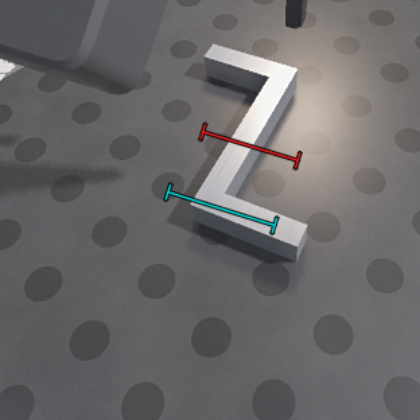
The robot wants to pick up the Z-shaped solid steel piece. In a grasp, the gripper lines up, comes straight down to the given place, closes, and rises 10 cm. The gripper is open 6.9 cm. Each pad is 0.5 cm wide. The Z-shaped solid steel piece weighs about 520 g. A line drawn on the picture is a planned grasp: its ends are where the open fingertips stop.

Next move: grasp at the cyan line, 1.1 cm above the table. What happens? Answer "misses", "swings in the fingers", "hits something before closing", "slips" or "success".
hits something before closing
